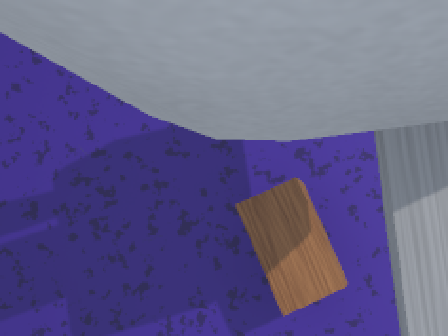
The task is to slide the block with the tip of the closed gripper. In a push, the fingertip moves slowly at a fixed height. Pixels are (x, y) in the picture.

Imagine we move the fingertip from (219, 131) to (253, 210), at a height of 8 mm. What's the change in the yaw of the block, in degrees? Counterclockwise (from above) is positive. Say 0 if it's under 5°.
7

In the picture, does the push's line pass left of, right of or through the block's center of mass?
Left of it

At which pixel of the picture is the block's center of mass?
(294, 245)

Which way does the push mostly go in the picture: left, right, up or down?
down
